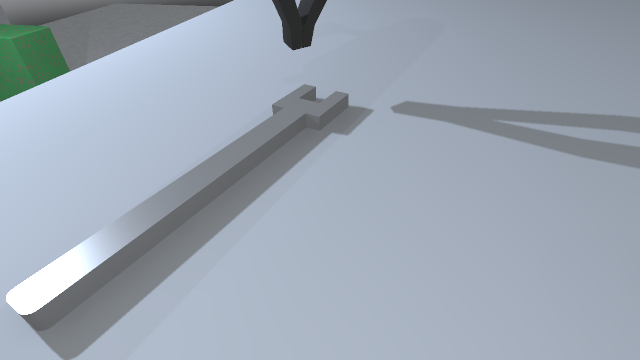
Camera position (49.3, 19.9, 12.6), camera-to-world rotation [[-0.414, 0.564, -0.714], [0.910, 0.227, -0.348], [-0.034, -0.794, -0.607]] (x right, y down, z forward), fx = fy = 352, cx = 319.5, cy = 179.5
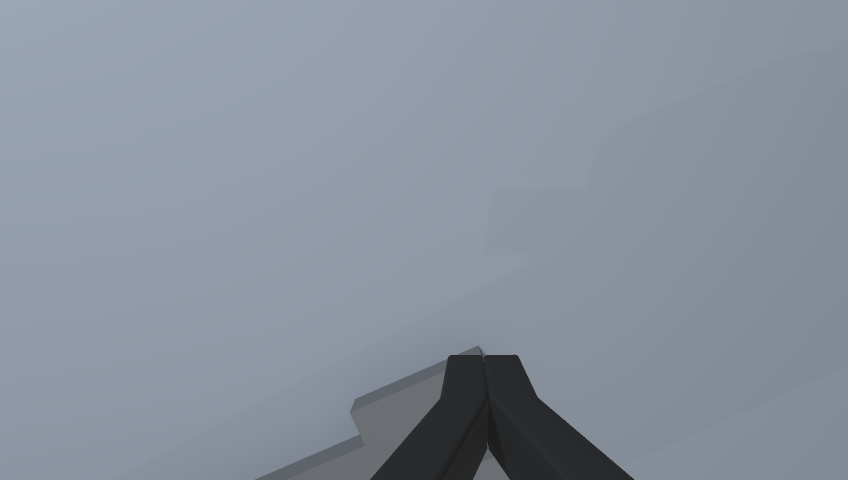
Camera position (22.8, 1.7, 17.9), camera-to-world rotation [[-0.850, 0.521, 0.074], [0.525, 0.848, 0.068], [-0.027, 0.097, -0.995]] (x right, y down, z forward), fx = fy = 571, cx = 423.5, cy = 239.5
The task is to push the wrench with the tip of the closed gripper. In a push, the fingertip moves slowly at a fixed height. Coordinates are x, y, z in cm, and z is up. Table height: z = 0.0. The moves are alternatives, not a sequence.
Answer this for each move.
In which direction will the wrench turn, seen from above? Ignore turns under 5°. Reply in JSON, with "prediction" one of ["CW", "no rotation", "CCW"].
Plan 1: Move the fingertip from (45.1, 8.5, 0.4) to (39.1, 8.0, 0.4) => {"prediction": "no rotation"}
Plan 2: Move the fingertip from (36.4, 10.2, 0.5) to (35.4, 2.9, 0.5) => {"prediction": "CW"}
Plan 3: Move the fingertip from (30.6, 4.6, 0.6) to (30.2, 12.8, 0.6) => {"prediction": "CW"}
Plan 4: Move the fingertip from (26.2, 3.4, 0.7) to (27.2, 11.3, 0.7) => {"prediction": "CW"}
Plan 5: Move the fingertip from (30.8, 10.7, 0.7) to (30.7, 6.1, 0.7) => {"prediction": "CCW"}
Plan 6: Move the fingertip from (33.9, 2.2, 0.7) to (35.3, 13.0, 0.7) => {"prediction": "CW"}
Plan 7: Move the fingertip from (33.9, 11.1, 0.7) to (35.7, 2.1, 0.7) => {"prediction": "CCW"}
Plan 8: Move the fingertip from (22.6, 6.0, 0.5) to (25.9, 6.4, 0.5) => {"prediction": "no rotation"}
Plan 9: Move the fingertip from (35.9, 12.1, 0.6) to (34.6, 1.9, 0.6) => {"prediction": "CW"}
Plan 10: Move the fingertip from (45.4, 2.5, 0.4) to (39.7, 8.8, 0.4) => {"prediction": "CCW"}
